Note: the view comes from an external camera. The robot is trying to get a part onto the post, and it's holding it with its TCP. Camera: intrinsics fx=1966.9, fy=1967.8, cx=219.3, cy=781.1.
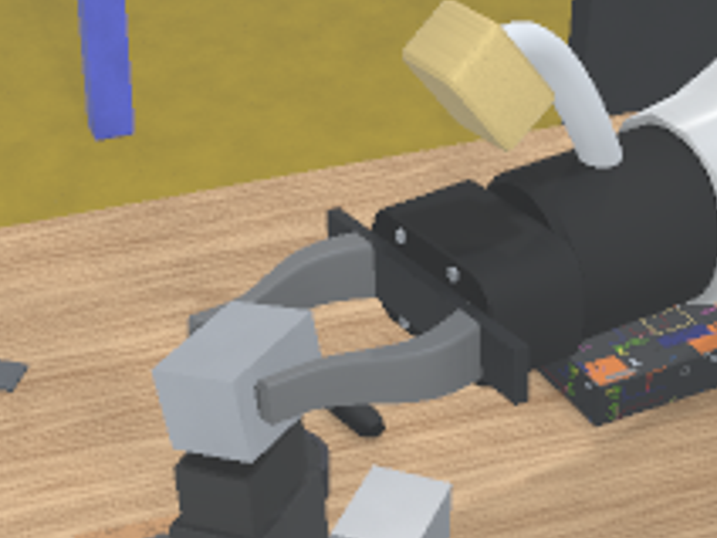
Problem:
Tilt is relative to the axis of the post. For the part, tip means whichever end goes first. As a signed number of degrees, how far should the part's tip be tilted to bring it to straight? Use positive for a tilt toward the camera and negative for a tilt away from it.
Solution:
-4°
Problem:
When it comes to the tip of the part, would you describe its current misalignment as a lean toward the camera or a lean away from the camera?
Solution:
Toward
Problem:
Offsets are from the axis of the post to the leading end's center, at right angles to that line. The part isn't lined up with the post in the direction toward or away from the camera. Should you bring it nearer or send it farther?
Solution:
Farther
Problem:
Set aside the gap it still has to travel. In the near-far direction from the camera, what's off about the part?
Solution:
It's too near the camera.
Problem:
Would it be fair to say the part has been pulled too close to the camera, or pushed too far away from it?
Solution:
pulled
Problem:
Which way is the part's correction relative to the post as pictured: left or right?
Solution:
Left
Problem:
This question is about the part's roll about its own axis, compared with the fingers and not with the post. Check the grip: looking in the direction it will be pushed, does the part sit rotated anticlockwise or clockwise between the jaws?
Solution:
It sits rotated anticlockwise between the jaws.
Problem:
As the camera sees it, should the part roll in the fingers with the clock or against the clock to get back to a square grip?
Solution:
with the clock
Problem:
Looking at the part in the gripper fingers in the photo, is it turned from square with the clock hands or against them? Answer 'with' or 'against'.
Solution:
against
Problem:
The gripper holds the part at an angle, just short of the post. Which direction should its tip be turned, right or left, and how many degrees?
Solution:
Left, 6 degrees
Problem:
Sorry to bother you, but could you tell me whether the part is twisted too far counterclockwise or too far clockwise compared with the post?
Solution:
Clockwise
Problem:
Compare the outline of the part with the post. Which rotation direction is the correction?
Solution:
Counterclockwise
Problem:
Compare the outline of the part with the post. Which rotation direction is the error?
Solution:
Clockwise
